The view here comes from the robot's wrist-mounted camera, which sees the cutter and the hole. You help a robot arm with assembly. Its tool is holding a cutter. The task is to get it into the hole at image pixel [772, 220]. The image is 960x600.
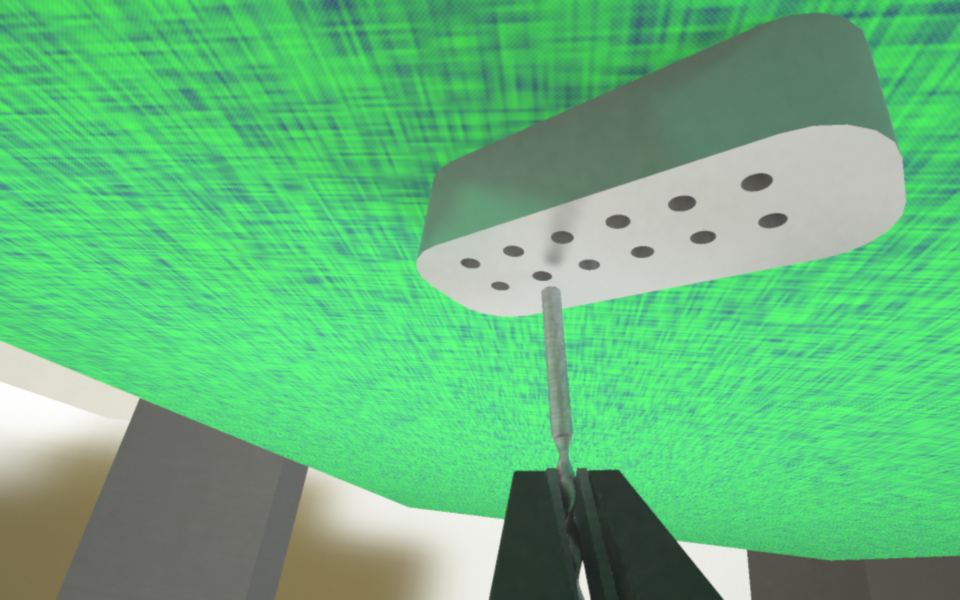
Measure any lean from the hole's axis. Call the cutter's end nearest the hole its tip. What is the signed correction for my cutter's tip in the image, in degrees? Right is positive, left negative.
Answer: 7°
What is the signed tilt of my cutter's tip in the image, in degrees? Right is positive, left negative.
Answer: -7°
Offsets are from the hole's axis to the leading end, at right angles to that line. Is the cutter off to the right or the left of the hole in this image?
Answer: The left
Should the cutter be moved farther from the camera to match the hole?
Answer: No
